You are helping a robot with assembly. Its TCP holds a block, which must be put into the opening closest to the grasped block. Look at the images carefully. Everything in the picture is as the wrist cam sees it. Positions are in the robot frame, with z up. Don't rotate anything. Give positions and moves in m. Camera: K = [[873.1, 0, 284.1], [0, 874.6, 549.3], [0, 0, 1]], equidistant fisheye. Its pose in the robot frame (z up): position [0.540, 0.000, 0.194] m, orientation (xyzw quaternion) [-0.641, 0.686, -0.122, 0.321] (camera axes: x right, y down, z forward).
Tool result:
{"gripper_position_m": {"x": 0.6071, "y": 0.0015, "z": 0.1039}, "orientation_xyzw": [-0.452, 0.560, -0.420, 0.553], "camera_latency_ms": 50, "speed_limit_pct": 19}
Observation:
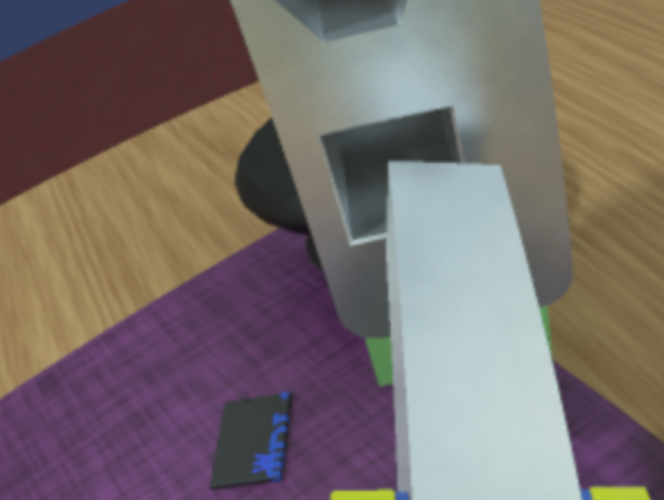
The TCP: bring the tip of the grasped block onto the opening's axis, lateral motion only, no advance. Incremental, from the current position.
{"x": -0.0002, "y": 0.0065, "z": 0.0043}
